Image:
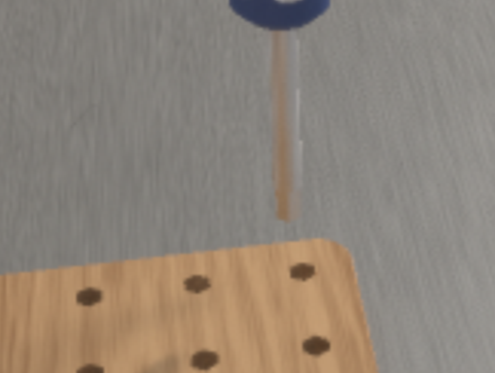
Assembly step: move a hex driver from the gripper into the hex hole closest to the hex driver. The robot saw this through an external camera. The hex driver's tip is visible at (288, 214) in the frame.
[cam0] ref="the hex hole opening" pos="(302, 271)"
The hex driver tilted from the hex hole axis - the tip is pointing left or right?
left
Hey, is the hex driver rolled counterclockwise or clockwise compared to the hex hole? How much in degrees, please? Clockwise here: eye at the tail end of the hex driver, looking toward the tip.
Hard to tell from this view: probably between 12.0° clockwise and 28.0° counterclockwise. A closer look or another angle would help.
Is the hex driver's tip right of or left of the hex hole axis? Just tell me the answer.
left
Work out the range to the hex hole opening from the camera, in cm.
37.4 cm
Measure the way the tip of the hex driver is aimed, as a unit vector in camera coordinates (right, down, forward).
[-0.05, 0.74, 0.67]
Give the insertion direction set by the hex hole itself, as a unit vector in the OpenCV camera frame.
[-0.02, 0.75, 0.66]
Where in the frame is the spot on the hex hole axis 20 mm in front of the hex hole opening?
(298, 213)
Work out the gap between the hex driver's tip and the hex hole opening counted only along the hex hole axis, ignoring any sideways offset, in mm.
19 mm
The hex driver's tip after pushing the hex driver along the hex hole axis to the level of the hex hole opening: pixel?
(292, 270)
